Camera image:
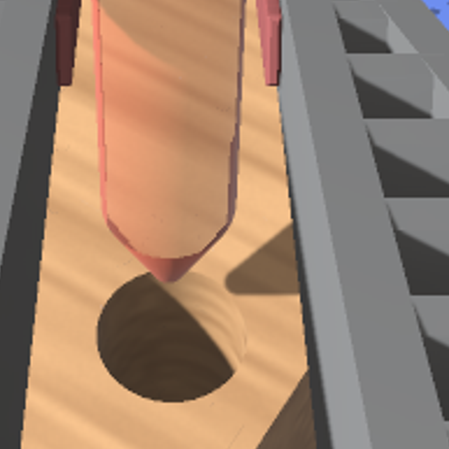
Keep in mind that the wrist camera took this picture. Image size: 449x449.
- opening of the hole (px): [171, 333]
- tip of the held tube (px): [168, 269]
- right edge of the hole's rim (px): [247, 333]
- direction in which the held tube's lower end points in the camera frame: [0.00, 0.71, 0.71]
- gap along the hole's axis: 8 mm
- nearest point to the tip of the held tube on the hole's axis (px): [171, 296]
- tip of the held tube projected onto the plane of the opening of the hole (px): [168, 306]
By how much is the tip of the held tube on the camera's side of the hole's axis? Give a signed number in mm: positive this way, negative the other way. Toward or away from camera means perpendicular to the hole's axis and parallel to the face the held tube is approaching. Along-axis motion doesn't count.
-4
